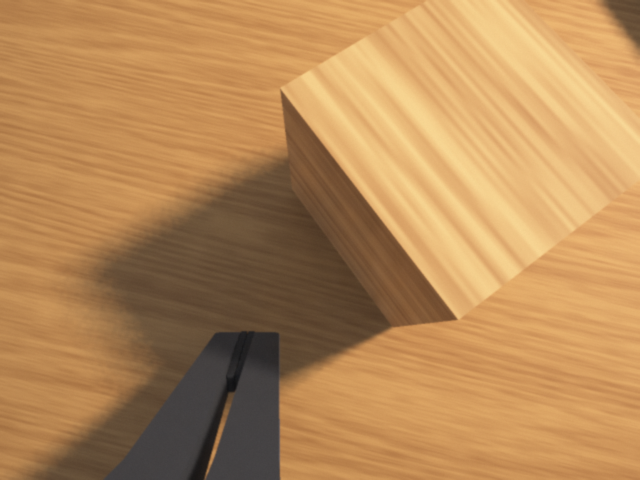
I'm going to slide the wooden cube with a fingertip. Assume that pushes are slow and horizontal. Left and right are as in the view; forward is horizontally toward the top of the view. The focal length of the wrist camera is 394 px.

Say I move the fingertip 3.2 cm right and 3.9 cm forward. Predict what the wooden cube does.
It slides, and turns clockwise by about 10° (seen from above).

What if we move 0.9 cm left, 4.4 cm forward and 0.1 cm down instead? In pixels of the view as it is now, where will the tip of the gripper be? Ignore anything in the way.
(227, 195)
